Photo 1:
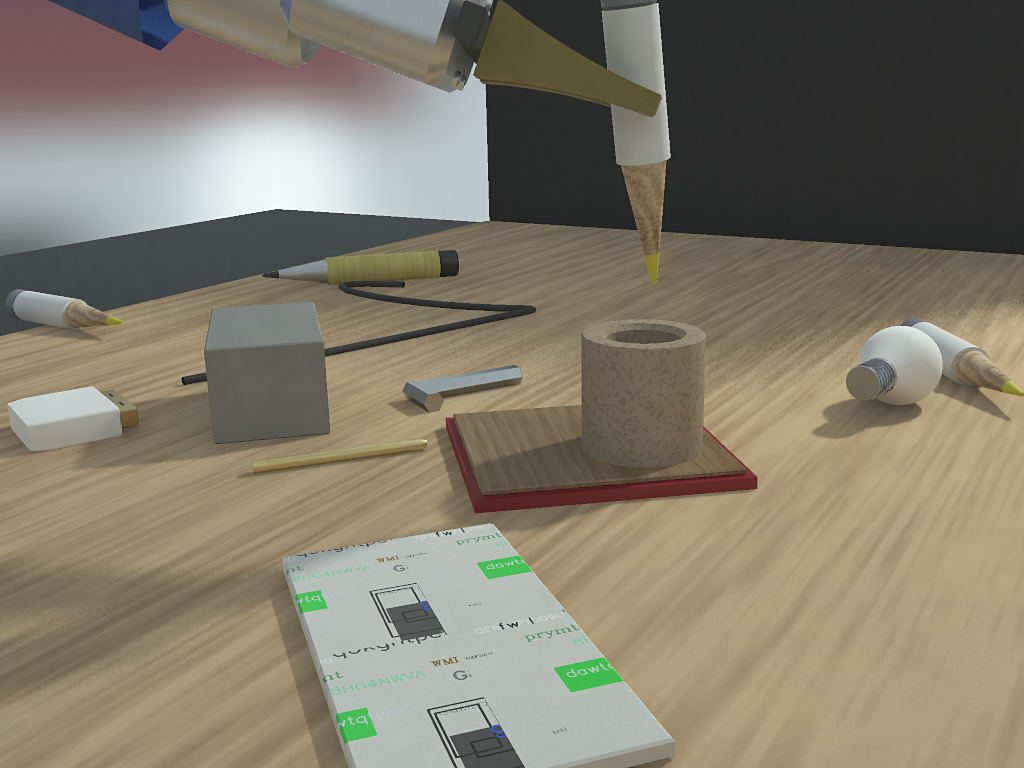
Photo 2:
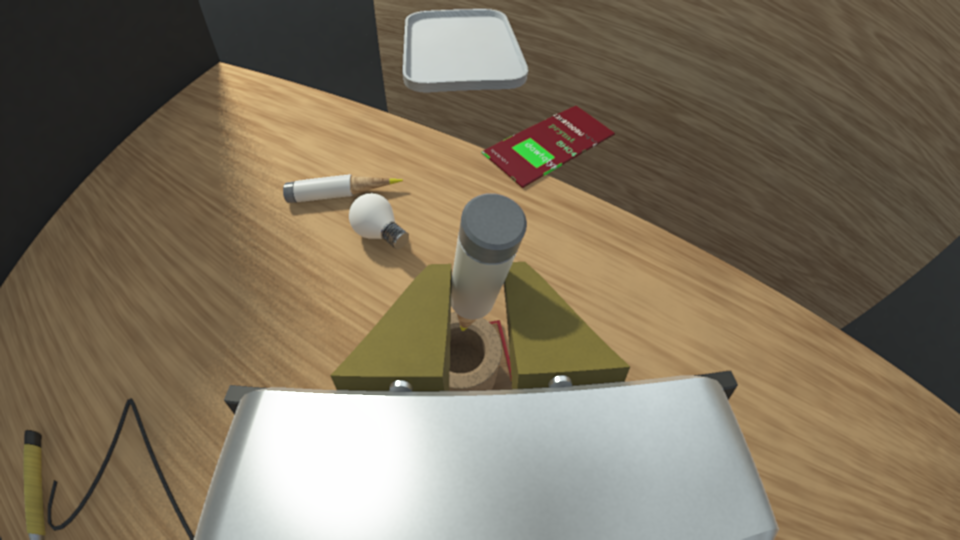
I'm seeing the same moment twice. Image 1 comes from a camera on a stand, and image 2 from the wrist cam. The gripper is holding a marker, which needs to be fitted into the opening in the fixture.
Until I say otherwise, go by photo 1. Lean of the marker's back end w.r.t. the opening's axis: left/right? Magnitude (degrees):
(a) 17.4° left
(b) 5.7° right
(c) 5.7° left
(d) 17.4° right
c

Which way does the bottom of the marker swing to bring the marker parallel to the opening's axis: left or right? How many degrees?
left, 5.7°

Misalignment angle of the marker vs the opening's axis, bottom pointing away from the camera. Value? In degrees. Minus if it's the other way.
5.4

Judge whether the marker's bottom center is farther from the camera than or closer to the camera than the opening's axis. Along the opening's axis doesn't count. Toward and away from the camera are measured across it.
closer

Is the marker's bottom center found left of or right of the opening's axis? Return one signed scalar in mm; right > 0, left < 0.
3.3

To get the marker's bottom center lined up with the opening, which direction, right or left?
left

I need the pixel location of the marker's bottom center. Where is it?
[654, 282]

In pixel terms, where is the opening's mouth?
[643, 333]

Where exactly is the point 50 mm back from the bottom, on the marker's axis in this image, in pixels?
[640, 126]

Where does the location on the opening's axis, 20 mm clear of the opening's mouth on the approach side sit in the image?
[644, 272]

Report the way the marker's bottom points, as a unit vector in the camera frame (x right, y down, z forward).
[0.13, 0.92, 0.36]

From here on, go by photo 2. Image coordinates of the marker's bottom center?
[463, 329]

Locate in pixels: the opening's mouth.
[460, 348]

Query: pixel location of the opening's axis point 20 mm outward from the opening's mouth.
[460, 332]

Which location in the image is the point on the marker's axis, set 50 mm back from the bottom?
[475, 286]

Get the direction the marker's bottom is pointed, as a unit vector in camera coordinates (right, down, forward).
[-0.12, 0.42, 0.90]

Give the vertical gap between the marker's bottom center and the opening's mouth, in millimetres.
17.0 mm

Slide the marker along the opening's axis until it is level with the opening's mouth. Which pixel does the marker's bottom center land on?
[462, 342]

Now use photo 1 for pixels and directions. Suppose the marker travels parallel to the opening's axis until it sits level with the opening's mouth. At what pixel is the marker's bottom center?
[653, 333]

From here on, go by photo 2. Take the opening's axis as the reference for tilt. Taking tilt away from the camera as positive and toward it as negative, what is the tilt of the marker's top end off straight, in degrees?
-6.3°

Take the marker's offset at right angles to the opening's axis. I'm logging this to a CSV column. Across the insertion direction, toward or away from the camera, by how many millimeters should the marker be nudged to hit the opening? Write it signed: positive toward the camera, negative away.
3.2

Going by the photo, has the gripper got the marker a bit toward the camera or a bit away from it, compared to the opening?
A bit away from the camera, 3.2 mm.
